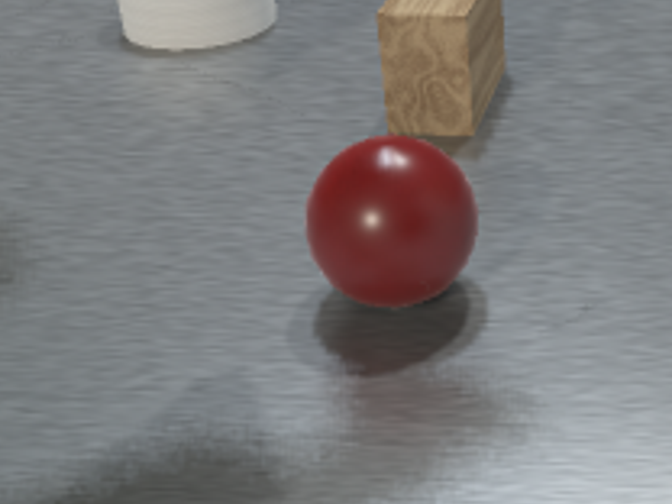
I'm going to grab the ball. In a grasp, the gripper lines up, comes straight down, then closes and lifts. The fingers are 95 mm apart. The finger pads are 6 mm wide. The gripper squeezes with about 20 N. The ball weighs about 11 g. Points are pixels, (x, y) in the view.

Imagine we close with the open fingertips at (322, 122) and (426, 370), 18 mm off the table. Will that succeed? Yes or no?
Yes
